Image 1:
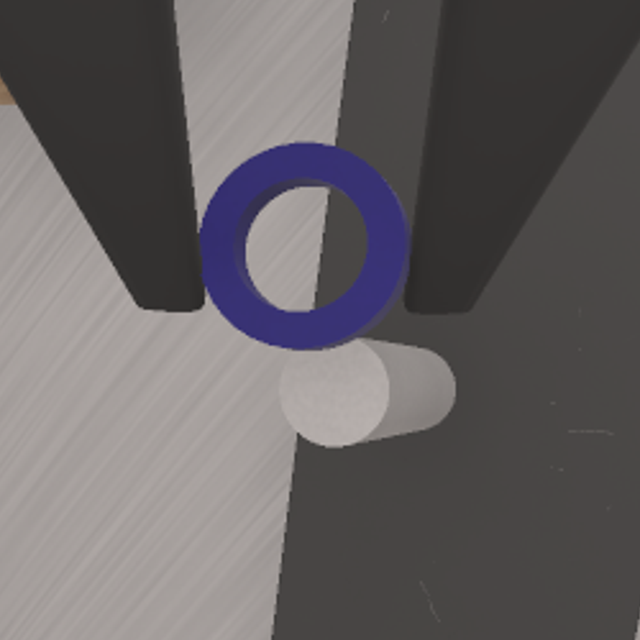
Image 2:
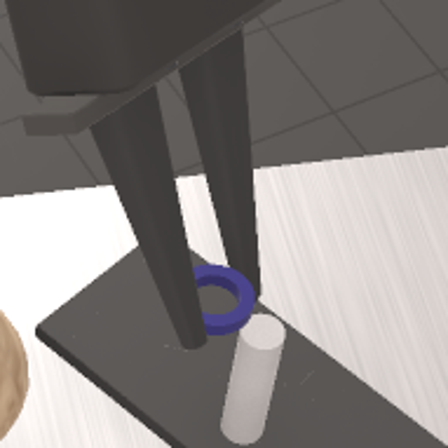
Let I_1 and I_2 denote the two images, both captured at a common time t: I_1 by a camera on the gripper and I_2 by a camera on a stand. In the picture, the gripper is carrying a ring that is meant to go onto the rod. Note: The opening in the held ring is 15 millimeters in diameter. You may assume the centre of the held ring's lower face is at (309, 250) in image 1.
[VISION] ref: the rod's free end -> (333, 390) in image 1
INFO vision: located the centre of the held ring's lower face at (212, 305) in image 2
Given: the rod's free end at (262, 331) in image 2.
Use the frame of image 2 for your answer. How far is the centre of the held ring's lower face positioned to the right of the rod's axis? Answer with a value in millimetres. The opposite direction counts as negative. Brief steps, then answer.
Leading end at (212, 305), rod at (262, 331)
Gap along the axis ≈ 1.7 mm
Pushed straight on, it lands at (212, 308)
Its miss has a component of 54.3 px to the left
Scale that way ≈ 3.49 px/mm
Offset = 54.3 / 3.49 = 15.6 mm
So: -15.6
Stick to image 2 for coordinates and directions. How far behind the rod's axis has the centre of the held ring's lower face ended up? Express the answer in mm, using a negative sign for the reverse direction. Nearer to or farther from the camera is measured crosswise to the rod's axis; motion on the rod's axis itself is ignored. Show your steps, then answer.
Image 2: leading end at (212, 305), rod at (262, 331)
Image 1: leading end at (309, 250), rod at (333, 390)
Let g be the gap along the axis, d the offset away from image 2's camera, and s the offset to the right in image 2
s ≈ -15.6 mm
In image 2 it looks 4.4 mm out along the axis: 0.61 g + 0.79 d + 0.01 s = 4.4
In image 1 it looks 2.2 mm out along the axis: 0.26 g - 0.89 d - 0.38 s = 2.2
Solving: g = 1.5 mm, d = 4.6 mm
So: 4.6
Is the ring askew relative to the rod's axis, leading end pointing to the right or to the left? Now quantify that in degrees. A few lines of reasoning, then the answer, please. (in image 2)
Leading end at (212, 305)
10 mm back along its center line: (216, 282)
If it were straight, that would be at (216, 283)
The difference has a component of 0.5 px to the left
At about 3.52 px/mm, that's 0.5 / 3.52 = 0.1 mm
Its back end leans asin(0.1 / 10) = 1° that way, so its leading end points to the right
So: 1° right
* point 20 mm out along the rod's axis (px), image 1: (280, 392)
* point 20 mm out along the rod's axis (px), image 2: (272, 288)
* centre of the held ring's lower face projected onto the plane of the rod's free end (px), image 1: (313, 251)
